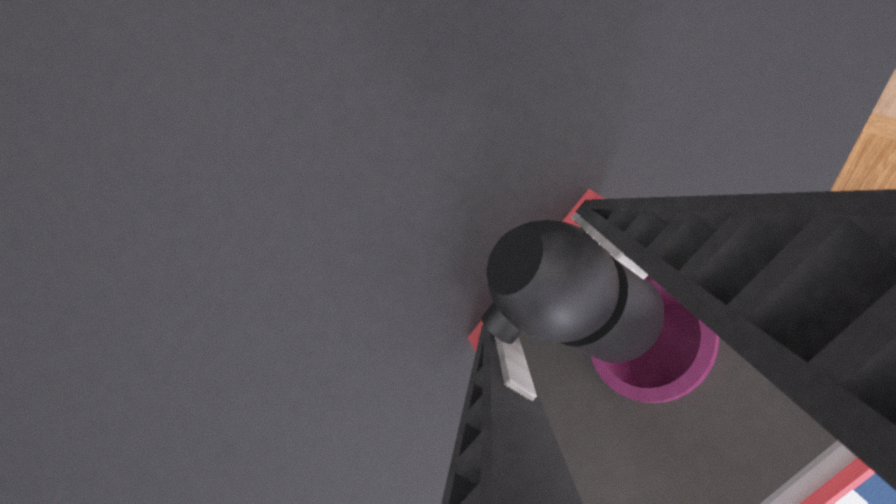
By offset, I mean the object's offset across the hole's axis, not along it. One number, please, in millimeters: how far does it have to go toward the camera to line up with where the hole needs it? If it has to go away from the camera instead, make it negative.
+4.3 mm

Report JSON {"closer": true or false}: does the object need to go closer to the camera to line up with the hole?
{"closer": true}

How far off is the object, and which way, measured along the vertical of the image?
1.0 mm toward the top
